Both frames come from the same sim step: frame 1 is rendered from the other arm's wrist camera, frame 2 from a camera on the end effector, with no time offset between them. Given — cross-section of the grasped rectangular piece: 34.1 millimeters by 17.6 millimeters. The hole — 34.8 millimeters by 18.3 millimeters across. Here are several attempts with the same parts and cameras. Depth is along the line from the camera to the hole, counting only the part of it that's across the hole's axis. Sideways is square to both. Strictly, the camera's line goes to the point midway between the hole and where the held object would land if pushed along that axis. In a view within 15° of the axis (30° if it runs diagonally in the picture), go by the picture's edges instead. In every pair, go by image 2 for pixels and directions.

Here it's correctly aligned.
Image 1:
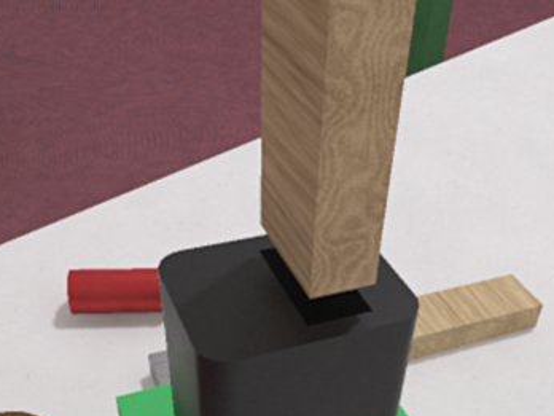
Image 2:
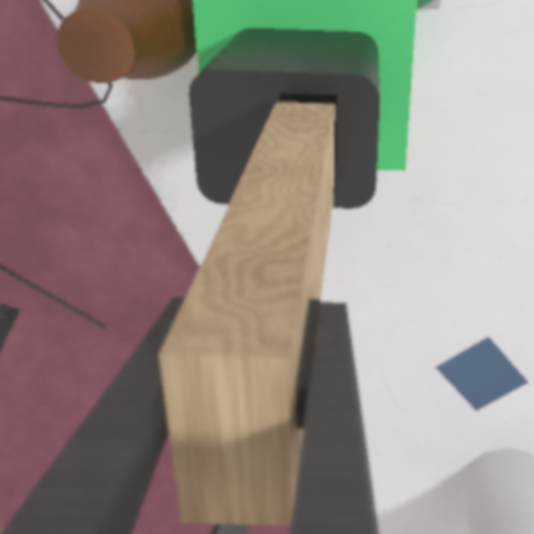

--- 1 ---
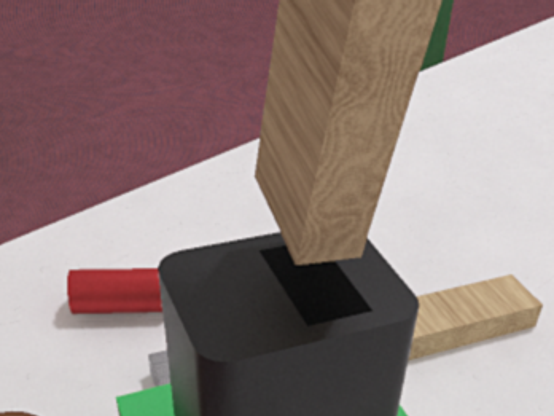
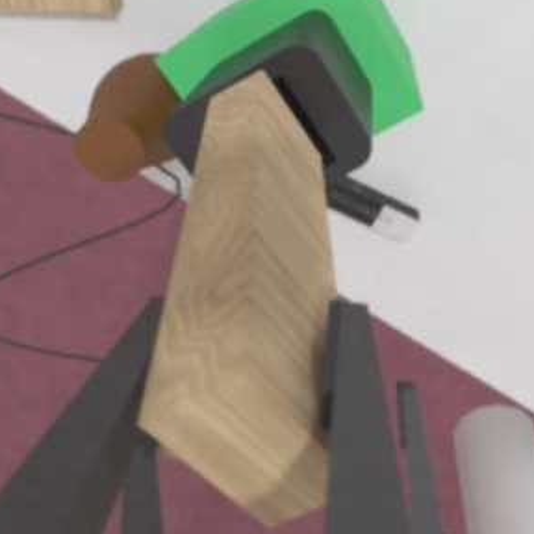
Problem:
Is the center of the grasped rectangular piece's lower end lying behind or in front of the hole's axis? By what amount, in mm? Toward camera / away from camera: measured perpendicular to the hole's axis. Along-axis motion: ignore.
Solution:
in front, 5 mm
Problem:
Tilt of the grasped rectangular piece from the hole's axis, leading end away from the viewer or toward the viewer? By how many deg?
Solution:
toward, 3°
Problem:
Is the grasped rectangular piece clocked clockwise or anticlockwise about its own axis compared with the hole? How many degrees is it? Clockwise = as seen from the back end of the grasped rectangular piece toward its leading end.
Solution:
clockwise, 2°
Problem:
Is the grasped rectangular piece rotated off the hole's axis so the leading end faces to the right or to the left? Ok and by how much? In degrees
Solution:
left, 10°
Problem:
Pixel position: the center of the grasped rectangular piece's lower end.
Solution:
[267, 128]
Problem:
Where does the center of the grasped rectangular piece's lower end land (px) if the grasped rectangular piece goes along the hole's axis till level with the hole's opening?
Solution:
[275, 112]

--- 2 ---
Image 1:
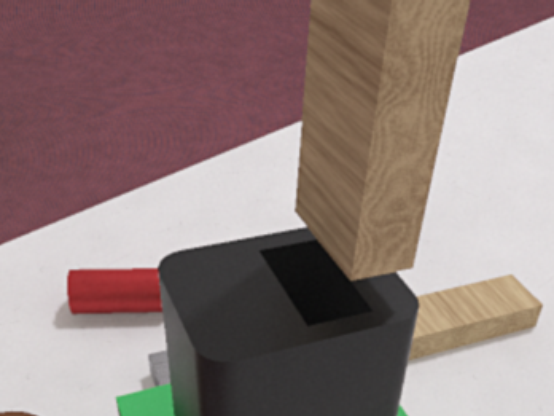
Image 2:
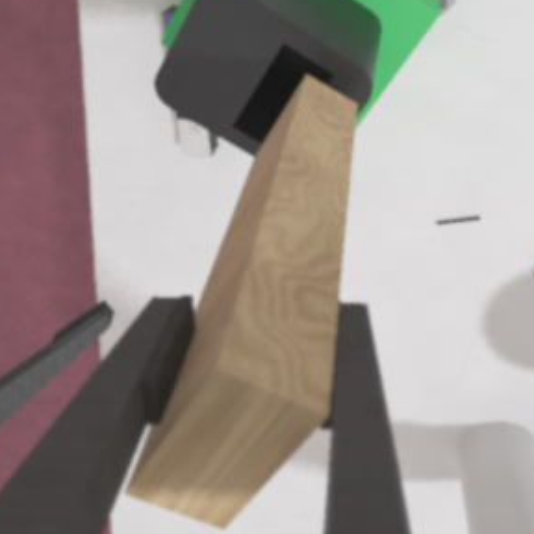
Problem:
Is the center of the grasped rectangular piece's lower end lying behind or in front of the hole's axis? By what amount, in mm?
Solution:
behind, 2 mm
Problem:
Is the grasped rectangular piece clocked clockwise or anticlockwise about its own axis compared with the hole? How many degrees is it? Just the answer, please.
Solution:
anticlockwise, 1°
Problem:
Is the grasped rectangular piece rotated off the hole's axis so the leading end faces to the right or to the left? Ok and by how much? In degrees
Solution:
left, 2°
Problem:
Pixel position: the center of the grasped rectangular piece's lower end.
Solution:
[304, 132]
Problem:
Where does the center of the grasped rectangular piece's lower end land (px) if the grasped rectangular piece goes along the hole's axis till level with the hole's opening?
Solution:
[309, 117]

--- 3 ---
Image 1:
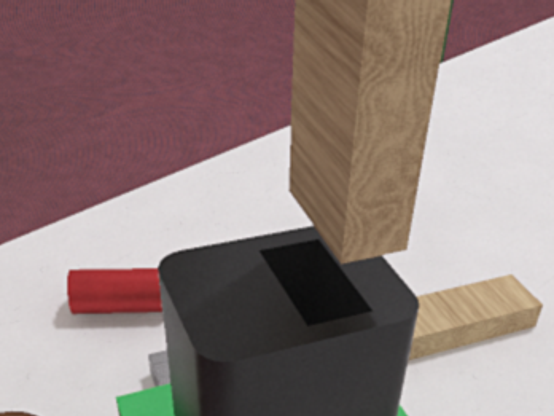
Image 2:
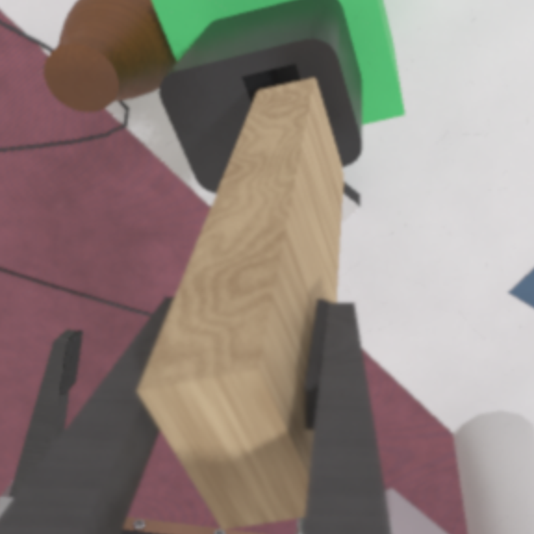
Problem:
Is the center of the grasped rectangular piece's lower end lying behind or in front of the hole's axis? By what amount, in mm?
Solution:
in front, 4 mm
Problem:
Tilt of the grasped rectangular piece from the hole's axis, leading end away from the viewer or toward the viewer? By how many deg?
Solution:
toward, 1°
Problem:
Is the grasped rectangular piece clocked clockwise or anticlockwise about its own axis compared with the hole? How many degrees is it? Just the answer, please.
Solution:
clockwise, 1°
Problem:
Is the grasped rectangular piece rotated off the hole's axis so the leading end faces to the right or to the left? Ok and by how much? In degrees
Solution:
0°
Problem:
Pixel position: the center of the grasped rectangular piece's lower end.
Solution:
[302, 134]
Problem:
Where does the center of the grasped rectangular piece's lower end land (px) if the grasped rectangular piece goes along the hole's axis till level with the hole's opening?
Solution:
[307, 112]

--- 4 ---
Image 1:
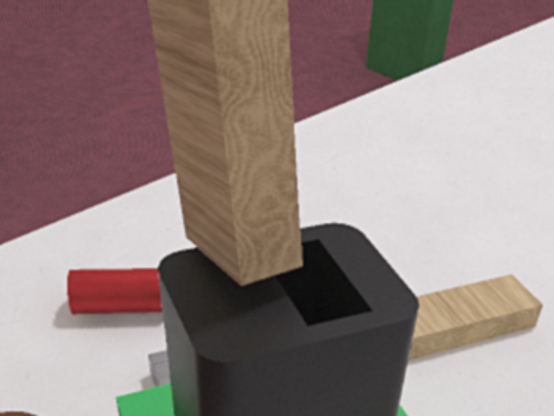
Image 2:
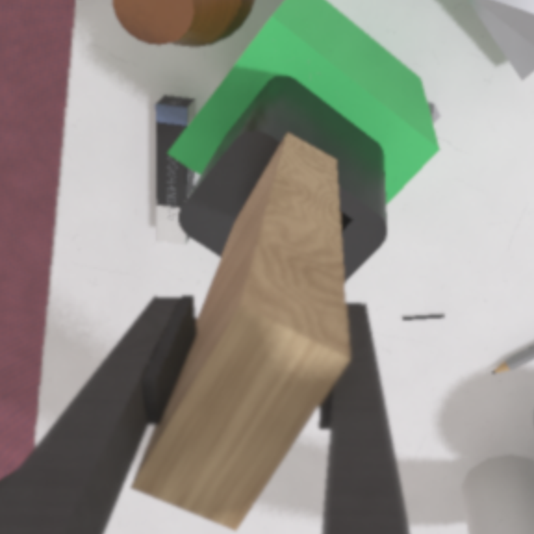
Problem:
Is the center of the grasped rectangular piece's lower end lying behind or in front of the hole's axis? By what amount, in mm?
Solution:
in front, 19 mm
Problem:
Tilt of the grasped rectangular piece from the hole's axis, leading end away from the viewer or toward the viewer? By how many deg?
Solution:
away, 10°
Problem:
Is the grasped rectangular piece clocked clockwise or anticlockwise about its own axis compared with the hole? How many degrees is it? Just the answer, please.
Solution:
anticlockwise, 8°
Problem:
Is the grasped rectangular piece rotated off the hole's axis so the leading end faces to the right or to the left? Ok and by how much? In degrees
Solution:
left, 2°
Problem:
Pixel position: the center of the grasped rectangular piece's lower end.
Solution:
[285, 191]
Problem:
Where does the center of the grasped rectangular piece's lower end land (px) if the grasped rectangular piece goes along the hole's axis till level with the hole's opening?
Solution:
[286, 185]
